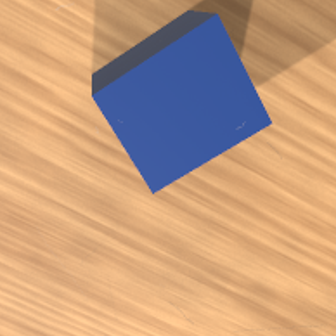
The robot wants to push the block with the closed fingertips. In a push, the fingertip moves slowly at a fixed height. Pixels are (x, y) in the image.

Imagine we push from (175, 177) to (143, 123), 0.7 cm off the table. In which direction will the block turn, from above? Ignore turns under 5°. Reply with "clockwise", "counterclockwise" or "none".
clockwise
